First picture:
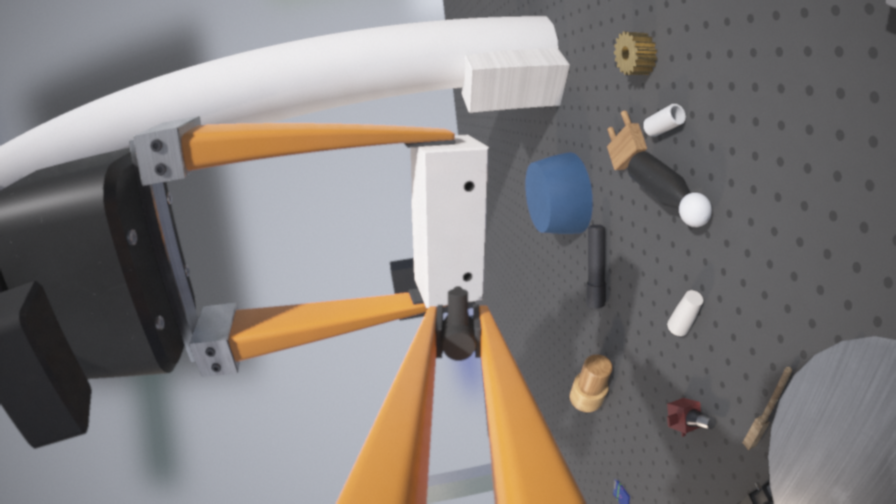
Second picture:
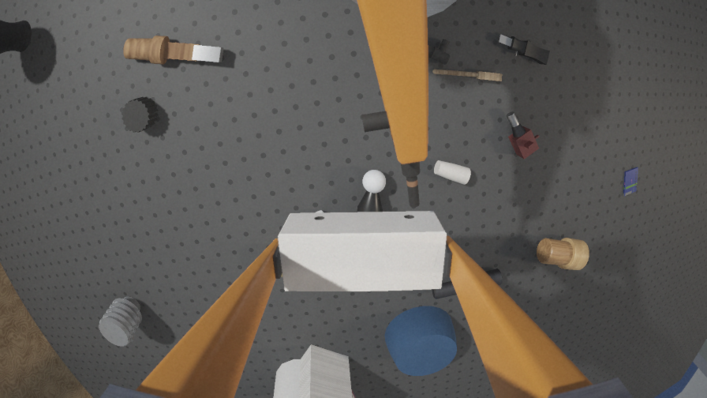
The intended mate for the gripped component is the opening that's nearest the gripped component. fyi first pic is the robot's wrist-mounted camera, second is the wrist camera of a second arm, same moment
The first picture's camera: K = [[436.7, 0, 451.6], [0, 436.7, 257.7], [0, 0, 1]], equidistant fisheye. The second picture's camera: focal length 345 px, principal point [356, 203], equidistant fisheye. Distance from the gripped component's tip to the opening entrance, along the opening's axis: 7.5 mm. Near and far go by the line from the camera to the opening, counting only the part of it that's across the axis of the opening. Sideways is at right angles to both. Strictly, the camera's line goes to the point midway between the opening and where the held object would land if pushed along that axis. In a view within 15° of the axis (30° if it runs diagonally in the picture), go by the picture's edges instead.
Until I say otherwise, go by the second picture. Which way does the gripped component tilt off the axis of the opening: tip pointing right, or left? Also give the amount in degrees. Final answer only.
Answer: right, 6°

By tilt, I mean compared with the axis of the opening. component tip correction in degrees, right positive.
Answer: -6
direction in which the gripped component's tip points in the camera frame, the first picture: [0.01, -0.30, 0.95]
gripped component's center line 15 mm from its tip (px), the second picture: [411, 171]
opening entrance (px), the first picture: [467, 277]
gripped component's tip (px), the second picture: [414, 204]

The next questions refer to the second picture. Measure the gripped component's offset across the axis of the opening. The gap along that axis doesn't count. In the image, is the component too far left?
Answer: No

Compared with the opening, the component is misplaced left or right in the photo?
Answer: Right
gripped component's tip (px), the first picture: [457, 290]
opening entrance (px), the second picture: [409, 216]
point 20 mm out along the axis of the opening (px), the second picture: [410, 169]
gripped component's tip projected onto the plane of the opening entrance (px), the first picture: [452, 281]
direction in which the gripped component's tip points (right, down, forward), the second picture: [0.17, 0.81, 0.56]

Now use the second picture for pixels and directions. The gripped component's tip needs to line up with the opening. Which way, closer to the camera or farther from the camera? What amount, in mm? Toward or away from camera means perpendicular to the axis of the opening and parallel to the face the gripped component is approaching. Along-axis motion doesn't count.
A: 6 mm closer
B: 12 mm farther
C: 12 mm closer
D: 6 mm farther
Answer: D
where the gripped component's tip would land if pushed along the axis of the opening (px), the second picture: [413, 222]

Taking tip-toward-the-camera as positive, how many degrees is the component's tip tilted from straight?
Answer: -17 degrees
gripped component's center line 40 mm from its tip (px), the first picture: [458, 341]
